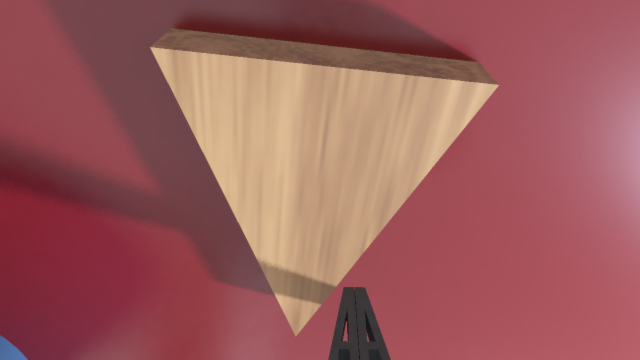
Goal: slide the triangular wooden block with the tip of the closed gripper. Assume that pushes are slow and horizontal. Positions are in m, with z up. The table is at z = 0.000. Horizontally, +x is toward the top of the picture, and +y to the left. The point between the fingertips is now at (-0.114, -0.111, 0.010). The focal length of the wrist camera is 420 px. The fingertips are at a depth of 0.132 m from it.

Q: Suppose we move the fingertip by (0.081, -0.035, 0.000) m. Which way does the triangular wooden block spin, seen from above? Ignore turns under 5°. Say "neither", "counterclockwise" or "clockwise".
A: neither
